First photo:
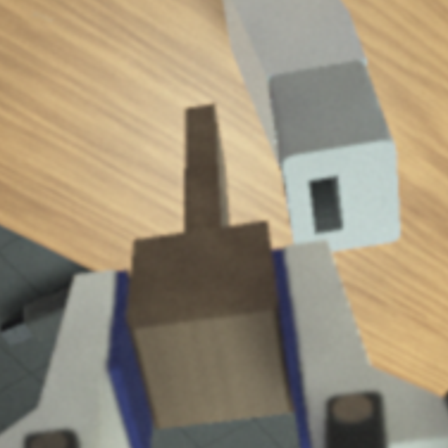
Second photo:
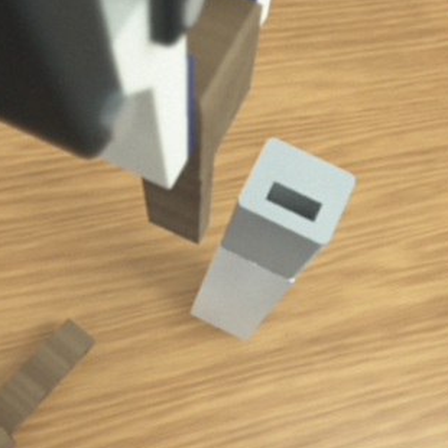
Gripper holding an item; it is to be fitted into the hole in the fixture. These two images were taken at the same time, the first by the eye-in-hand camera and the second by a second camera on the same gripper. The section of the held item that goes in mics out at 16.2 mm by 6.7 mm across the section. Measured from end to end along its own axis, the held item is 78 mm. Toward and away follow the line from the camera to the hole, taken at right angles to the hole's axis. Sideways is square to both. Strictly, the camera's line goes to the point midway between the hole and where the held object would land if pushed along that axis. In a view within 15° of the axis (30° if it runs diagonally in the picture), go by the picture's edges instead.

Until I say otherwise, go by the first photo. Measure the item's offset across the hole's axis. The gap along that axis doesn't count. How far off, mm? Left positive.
24.7 mm
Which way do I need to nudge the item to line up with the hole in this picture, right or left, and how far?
Right, 24.7 mm
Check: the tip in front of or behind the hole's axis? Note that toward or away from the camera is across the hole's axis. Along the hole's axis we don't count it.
in front
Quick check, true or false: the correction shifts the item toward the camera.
False
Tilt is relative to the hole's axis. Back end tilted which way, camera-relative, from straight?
Toward the camera.
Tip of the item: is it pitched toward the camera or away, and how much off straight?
Away, 5°
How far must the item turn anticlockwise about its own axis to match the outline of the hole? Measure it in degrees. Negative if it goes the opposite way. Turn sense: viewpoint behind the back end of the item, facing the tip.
1
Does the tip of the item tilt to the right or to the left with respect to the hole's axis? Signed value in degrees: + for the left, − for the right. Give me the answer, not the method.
0
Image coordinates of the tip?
(205, 138)
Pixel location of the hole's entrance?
(326, 205)
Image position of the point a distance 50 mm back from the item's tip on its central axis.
(210, 267)
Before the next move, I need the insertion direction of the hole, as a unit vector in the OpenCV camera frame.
[-0.01, -0.63, 0.78]
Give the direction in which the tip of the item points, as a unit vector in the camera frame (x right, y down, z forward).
[0.01, -0.56, 0.83]
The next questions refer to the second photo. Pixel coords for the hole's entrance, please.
(294, 201)
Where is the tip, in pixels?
(178, 223)
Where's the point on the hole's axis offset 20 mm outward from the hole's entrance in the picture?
(313, 171)
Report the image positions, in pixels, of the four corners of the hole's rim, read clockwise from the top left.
(274, 180), (322, 203), (314, 222), (265, 199)
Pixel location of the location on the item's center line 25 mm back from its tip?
(176, 183)
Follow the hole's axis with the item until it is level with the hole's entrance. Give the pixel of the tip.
(177, 230)
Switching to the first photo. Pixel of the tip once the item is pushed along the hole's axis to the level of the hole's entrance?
(204, 126)
